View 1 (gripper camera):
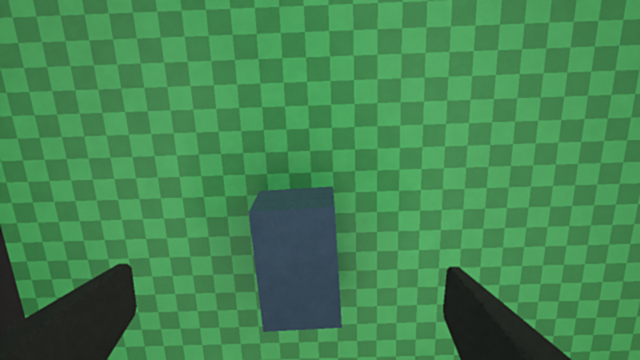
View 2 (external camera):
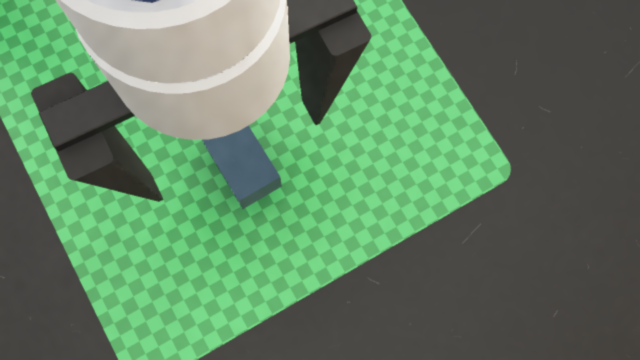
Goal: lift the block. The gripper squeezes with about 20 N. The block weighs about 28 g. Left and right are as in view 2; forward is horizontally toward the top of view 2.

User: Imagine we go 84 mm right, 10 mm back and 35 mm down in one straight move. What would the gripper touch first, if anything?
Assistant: The block
